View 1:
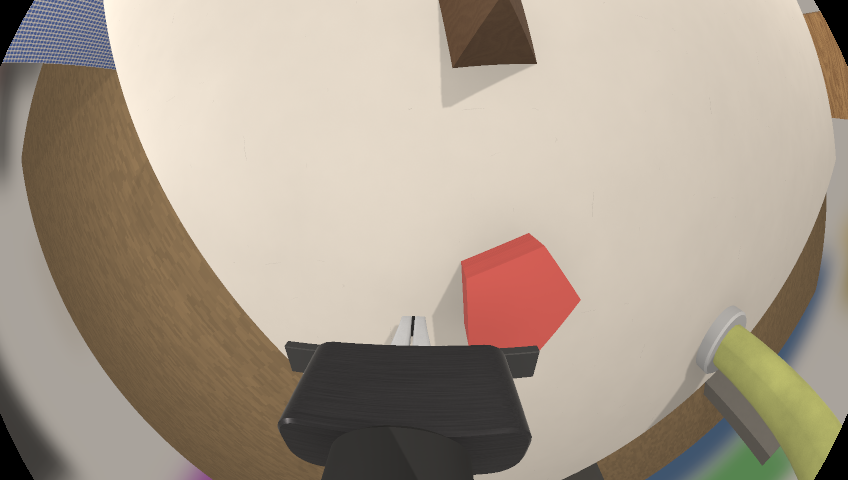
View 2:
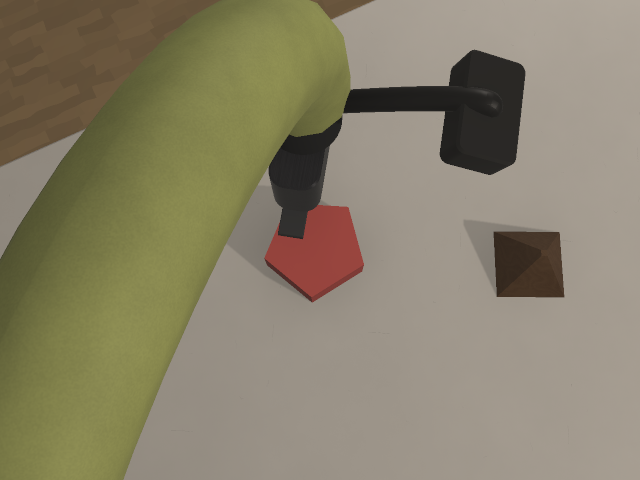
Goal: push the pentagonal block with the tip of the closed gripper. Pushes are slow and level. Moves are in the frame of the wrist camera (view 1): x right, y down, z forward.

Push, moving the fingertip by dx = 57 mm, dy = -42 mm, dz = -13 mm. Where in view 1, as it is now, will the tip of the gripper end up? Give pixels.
(505, 257)

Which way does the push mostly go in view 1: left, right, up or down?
right

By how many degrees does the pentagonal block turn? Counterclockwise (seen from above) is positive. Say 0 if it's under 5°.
-41
